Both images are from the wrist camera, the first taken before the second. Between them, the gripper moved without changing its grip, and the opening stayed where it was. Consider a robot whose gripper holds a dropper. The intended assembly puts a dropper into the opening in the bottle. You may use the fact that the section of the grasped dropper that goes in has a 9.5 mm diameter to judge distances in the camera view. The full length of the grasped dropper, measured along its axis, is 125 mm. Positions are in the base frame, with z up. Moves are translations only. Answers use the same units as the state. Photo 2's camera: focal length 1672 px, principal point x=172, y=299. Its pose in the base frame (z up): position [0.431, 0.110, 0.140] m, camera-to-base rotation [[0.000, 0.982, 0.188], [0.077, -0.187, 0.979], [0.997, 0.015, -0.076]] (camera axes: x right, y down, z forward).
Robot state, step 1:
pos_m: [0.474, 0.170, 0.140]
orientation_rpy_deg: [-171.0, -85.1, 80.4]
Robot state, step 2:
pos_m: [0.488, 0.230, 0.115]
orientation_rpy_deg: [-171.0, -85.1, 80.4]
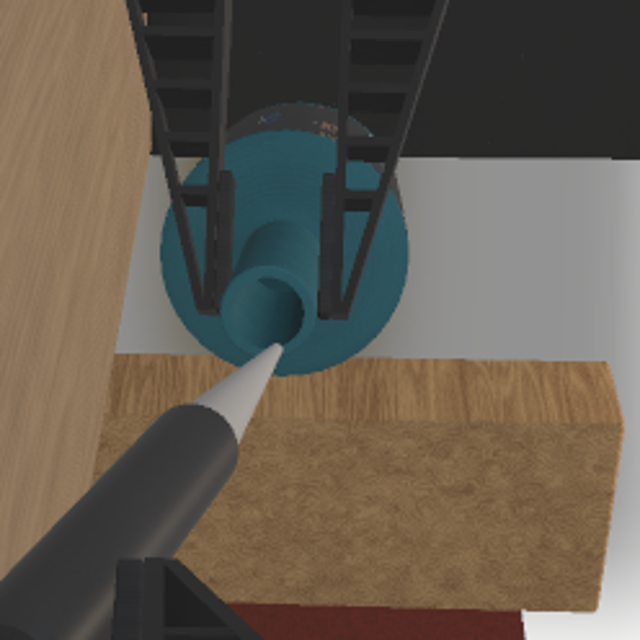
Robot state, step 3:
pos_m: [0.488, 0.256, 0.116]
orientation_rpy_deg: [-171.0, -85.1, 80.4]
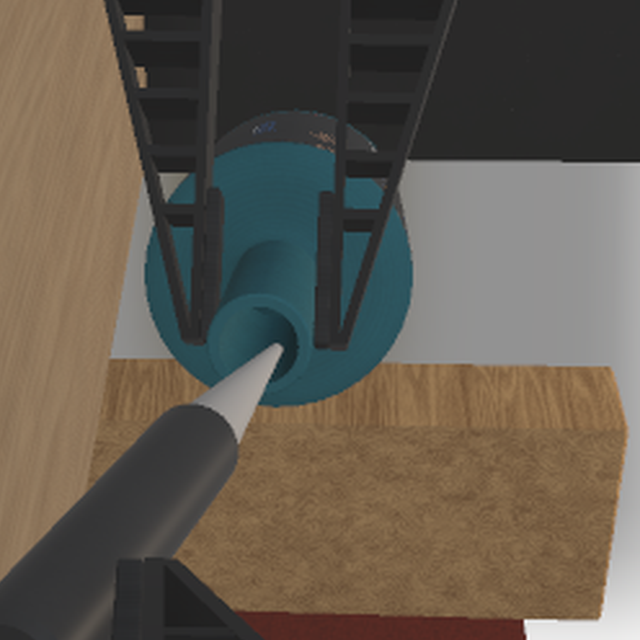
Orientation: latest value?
[-171.0, -85.1, 80.4]
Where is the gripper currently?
[0.488, 0.256, 0.116]
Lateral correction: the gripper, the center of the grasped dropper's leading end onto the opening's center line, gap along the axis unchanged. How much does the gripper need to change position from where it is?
[0.000, 0.000, -0.003]
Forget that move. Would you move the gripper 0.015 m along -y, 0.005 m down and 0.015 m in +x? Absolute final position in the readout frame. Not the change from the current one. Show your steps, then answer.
Now at [0.488, 0.256, 0.116]
Move by [0.015, -0.015, -0.005]
x: 0.488 + 0.015 = 0.503
y: 0.256 - 0.015 = 0.241
z: 0.116 - 0.005 = 0.111
Final answer: [0.503, 0.241, 0.111]
